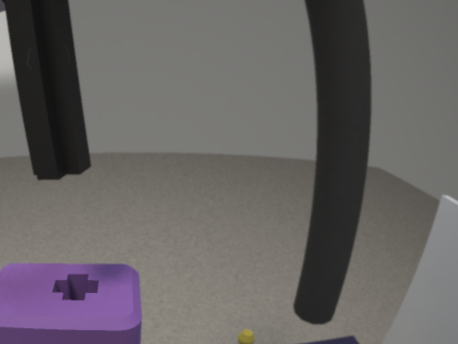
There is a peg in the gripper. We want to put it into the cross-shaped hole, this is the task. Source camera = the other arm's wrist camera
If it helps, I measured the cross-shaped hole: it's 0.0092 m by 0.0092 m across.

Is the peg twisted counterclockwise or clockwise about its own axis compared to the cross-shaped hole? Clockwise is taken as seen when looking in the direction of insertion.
clockwise
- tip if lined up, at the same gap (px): x=66, y=163
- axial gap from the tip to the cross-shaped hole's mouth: 25.6 mm
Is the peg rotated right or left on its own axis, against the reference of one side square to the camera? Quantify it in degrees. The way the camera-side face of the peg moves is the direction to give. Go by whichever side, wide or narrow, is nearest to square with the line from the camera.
33 deg left
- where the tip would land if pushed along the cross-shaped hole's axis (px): x=73, y=298
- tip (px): x=62, y=170
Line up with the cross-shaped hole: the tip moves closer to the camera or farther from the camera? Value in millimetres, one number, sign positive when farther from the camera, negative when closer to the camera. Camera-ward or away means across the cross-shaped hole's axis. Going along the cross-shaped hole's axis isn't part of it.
4.1
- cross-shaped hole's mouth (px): x=75, y=286
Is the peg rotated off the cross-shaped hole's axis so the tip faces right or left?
right
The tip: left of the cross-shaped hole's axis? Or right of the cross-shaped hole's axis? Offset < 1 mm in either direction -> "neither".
neither
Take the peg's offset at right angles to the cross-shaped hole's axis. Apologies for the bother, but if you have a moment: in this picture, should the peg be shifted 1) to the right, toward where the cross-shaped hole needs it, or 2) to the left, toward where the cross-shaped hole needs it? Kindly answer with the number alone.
1
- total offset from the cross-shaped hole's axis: 4.1 mm
